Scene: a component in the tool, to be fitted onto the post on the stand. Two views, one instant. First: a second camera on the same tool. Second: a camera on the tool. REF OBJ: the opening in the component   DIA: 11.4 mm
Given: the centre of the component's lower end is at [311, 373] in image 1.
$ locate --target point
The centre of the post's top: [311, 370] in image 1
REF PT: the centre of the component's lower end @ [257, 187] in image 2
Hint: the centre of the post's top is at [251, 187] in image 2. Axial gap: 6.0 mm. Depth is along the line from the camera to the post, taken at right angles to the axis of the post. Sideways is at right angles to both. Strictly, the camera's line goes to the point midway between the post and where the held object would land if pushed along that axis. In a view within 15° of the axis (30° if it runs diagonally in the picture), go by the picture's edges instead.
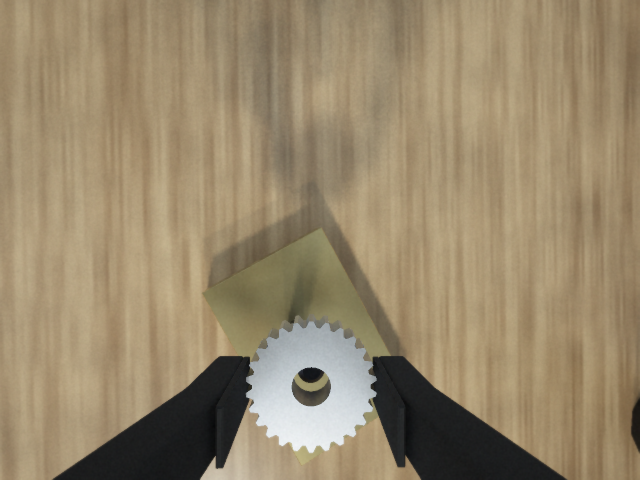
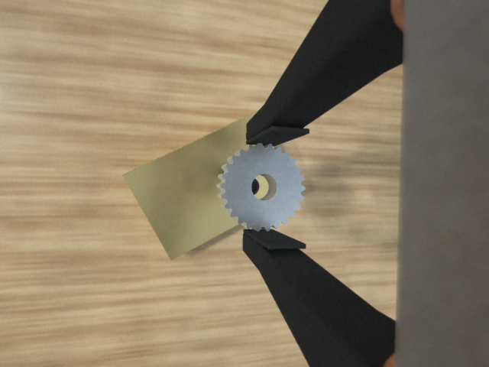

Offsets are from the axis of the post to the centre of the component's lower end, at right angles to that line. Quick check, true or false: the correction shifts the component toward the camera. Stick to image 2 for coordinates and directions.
True
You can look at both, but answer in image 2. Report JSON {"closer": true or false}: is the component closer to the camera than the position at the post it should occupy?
{"closer": false}
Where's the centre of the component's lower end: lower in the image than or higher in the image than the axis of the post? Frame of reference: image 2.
Higher
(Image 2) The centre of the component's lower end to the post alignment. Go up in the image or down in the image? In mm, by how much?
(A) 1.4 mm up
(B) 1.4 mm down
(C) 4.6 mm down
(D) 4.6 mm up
B
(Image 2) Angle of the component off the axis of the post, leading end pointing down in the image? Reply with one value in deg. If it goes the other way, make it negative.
+7
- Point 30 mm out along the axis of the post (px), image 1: [327, 409]
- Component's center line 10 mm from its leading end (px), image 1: [311, 385]
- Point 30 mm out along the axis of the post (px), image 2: [270, 197]
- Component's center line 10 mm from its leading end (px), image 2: [263, 187]
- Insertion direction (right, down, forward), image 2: [-0.23, -0.13, 0.96]
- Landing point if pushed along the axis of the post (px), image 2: [253, 185]
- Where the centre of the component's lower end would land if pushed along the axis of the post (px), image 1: [309, 367]
